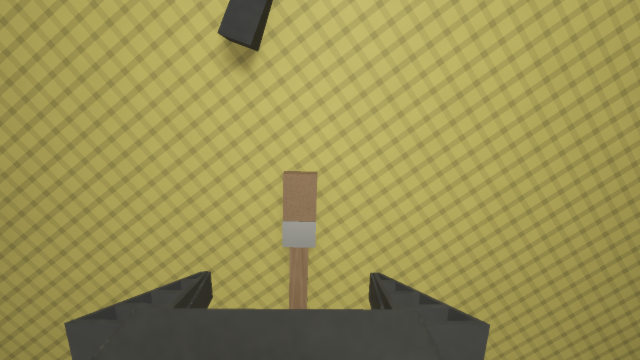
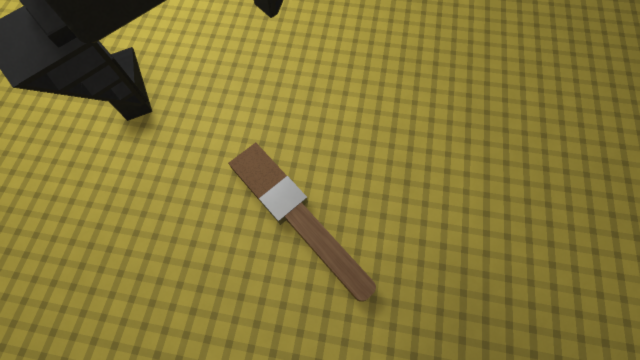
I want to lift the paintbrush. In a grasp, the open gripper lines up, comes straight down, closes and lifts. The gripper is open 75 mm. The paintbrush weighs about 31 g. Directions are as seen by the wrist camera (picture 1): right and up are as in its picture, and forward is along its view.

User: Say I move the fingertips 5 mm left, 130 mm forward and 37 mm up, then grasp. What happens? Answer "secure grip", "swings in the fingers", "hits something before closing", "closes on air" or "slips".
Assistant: closes on air

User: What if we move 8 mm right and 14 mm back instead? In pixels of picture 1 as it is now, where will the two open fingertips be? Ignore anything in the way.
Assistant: (219, 295) and (393, 296)

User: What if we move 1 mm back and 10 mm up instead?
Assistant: (211, 264) and (369, 265)

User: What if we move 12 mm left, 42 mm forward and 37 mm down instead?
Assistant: (215, 322) and (338, 323)

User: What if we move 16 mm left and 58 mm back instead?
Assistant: (88, 351) and (346, 351)

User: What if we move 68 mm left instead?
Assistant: (69, 284) and (227, 285)

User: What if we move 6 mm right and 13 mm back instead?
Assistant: (214, 294) and (386, 295)

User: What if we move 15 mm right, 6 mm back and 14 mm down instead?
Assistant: (241, 320) and (404, 320)

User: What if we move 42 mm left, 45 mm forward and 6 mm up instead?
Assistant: (169, 250) and (290, 251)
